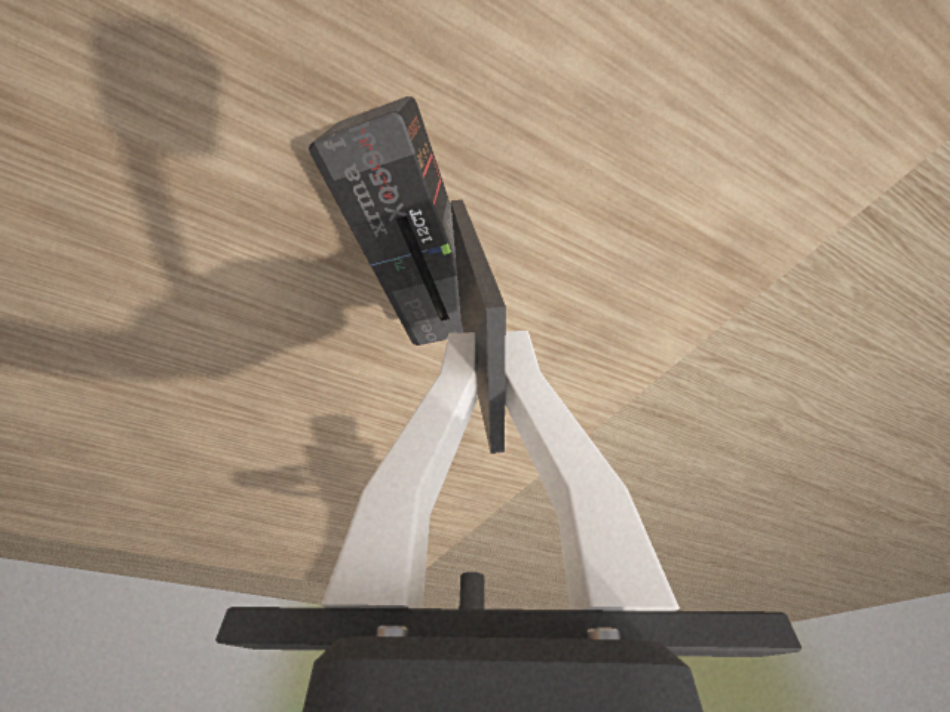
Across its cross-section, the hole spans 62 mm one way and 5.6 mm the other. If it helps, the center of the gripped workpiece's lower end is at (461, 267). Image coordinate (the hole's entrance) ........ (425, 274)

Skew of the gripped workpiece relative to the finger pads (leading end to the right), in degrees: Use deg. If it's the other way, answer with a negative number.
-10
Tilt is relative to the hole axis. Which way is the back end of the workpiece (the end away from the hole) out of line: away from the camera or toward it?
Toward it
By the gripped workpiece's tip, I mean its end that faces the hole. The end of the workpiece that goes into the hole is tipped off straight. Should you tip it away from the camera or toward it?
toward
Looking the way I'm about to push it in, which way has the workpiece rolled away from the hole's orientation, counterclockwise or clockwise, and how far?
Clockwise, 14°.
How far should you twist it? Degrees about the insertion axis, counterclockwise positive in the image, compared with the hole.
+14
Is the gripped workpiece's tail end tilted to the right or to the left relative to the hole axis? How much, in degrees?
10 degrees right
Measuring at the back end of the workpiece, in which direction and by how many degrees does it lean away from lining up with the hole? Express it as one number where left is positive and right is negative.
-10°
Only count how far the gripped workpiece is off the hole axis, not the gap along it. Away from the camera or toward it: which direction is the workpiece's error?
Toward the camera.
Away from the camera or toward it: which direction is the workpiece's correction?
Away from the camera.
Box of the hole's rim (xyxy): [395, 215, 450, 321]
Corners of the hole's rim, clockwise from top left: (395, 218), (406, 215), (450, 319), (440, 321)
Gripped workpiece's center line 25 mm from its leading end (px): (469, 294)
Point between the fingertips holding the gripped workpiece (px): (488, 347)
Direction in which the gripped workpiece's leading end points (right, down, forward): [-0.14, -0.64, 0.75]
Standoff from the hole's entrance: 11 mm
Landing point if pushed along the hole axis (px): (463, 255)
